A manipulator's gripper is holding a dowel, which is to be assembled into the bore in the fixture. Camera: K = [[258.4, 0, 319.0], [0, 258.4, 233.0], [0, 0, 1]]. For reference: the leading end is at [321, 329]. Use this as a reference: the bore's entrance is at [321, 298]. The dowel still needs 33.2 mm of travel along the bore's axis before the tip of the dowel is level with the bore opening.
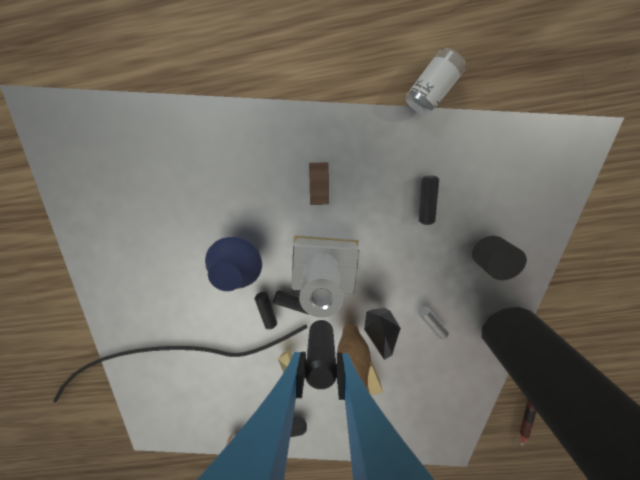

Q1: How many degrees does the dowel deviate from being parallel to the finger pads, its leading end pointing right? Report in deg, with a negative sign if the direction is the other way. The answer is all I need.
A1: -1
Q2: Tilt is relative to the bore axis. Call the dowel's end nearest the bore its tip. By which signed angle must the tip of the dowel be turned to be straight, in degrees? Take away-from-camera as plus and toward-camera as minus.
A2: -10°
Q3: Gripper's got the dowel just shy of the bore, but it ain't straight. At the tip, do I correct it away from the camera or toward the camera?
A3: Toward
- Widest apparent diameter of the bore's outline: 20 px
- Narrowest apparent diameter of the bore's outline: 18 px
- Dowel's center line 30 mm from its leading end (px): [321, 364]
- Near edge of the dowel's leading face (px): [321, 321]
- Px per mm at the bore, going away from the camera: 1.3
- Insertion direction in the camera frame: [0.01, -0.30, 0.95]
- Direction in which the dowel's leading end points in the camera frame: [0.01, -0.13, 0.99]
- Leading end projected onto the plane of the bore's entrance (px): [321, 297]
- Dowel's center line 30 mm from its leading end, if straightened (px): [320, 374]
